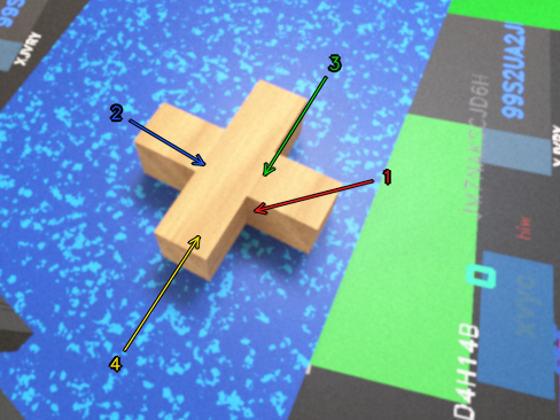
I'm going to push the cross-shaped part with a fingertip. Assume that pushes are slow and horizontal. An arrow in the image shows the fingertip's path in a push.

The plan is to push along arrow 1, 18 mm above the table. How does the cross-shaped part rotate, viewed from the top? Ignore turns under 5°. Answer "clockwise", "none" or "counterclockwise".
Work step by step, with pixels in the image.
The push goes from (372, 181) to (255, 210).
In the image, it goes mostly left.
The center of mass is at (235, 177).
The push's line passes below the center of mass.
Pushing left, below the center of mass, turns it clockwise.
Answer: clockwise
